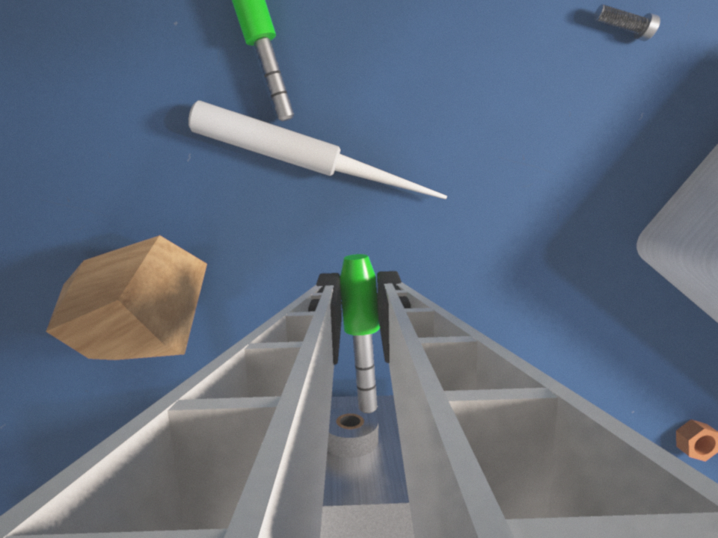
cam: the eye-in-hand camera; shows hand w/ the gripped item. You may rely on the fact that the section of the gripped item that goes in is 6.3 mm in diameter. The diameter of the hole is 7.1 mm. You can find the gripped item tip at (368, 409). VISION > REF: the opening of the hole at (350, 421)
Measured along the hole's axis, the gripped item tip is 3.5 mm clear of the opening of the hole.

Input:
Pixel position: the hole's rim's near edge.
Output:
(349, 427)

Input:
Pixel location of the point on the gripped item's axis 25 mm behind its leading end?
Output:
(362, 342)

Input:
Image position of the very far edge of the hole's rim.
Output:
(350, 415)

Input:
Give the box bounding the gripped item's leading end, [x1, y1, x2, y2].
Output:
[361, 406, 374, 413]

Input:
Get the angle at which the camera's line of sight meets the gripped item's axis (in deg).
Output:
57

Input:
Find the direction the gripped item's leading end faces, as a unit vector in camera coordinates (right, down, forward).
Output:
[0.08, 0.96, 0.26]

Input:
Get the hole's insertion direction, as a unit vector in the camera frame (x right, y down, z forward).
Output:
[-0.01, 0.98, 0.22]

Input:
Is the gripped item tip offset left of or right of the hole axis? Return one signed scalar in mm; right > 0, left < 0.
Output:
6

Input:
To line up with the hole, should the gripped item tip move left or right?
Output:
Left

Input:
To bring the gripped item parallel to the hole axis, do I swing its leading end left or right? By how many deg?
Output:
5° left

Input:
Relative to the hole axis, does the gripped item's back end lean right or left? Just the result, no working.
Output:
Left

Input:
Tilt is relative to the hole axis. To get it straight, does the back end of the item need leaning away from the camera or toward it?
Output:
Away from the camera

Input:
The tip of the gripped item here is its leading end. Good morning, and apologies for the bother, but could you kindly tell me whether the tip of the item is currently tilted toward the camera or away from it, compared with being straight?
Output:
Away
